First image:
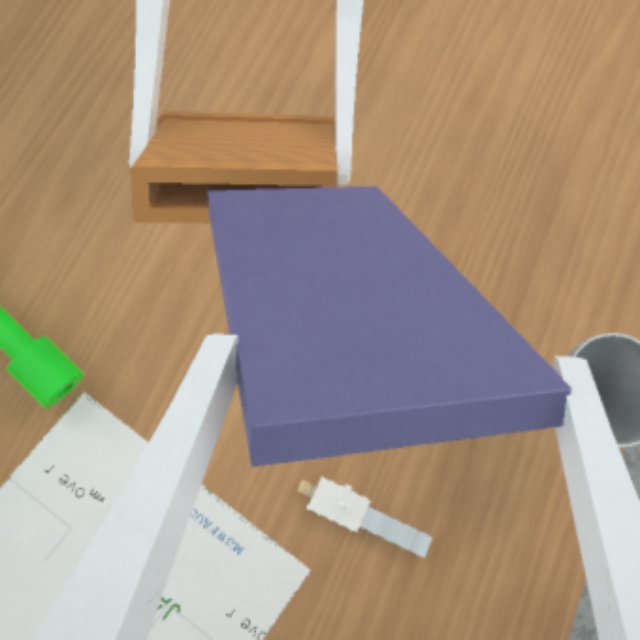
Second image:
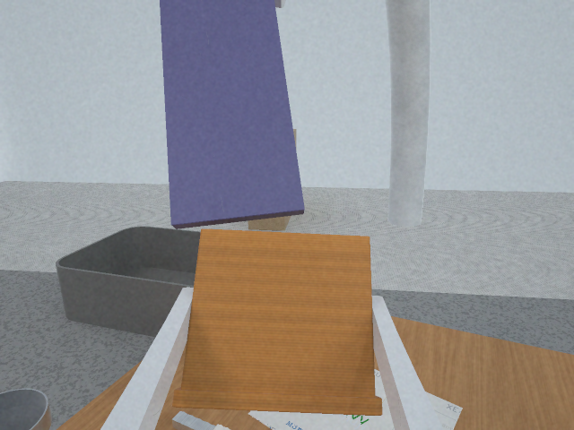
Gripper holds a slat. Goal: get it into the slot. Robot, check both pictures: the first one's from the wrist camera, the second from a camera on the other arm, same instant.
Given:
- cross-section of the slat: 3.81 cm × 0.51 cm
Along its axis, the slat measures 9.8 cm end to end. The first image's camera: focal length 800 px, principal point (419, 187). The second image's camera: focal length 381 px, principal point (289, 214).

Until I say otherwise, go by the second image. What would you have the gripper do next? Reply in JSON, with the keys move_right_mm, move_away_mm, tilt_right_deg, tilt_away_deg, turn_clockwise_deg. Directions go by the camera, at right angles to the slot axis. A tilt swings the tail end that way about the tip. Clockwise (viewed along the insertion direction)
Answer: {"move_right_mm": 13.7, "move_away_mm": 0.6, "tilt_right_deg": 10, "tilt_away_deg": 5, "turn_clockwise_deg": 0}
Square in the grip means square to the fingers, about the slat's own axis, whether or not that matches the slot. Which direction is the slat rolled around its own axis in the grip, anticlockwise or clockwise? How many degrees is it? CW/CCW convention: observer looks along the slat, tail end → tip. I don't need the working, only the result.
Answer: Anticlockwise, 1 deg
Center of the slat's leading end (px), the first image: (295, 199)
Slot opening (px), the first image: (236, 196)
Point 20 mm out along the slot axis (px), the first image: (227, 230)
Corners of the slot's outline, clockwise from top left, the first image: (148, 182), (321, 185), (320, 210), (149, 207)
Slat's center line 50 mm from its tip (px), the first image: (338, 277)
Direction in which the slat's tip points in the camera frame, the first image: [-0.29, -0.25, 0.92]
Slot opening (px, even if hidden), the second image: (285, 239)
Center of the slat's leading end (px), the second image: (239, 219)
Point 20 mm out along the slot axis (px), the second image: (288, 177)
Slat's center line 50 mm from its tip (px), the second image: (224, 71)
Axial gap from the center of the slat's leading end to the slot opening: 5 mm
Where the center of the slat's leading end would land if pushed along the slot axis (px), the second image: (238, 235)
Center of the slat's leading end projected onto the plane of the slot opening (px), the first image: (295, 191)
